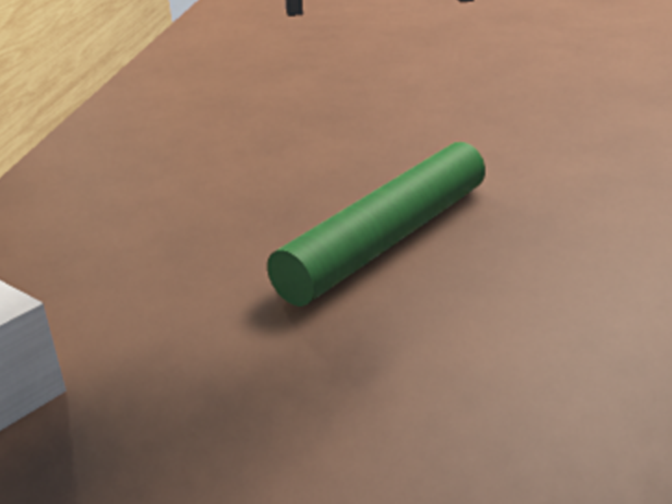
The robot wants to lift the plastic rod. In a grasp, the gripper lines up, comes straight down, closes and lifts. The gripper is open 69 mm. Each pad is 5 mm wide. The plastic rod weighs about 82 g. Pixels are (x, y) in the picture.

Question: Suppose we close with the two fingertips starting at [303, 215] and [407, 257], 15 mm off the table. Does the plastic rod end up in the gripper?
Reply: Yes
